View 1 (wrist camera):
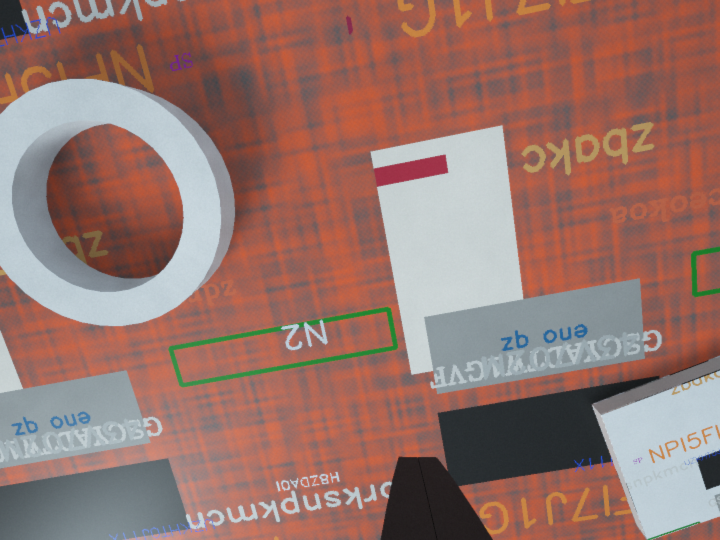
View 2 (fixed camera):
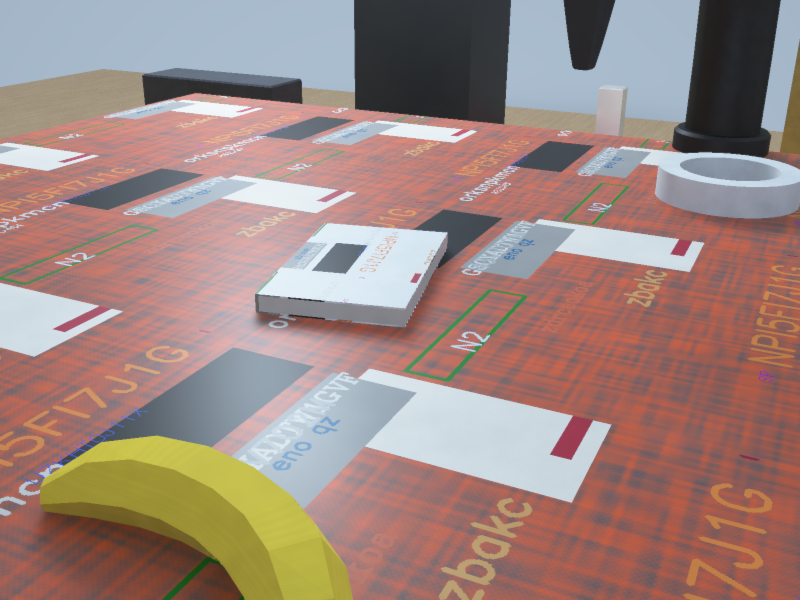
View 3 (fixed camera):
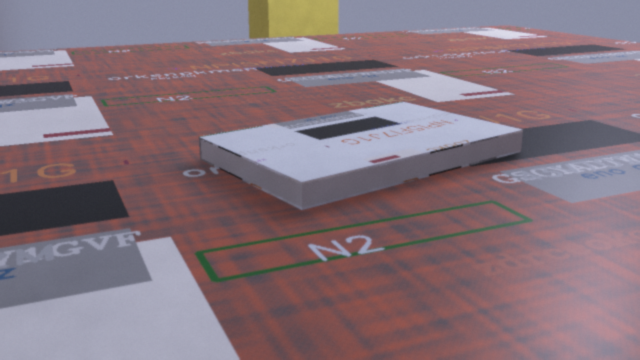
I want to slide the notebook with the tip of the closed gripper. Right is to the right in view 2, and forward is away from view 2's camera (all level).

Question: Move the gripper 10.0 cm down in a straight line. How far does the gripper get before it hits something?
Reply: All the way
